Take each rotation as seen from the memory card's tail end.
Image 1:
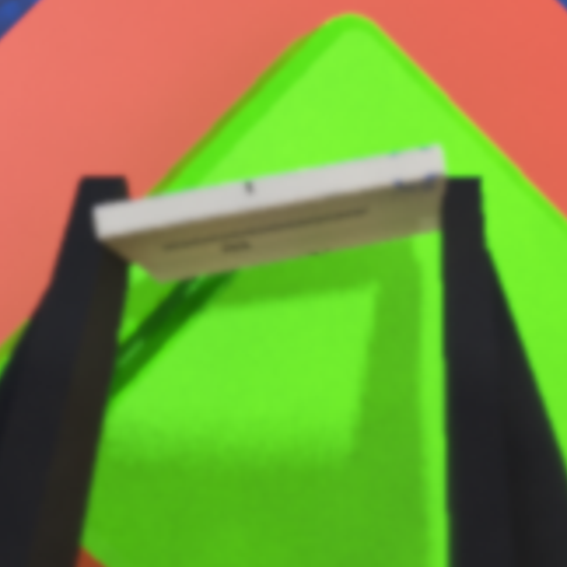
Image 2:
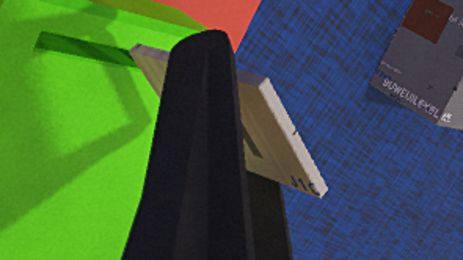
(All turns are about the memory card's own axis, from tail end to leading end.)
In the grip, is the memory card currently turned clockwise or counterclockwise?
counterclockwise
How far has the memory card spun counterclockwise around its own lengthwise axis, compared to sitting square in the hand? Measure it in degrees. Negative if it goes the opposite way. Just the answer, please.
10
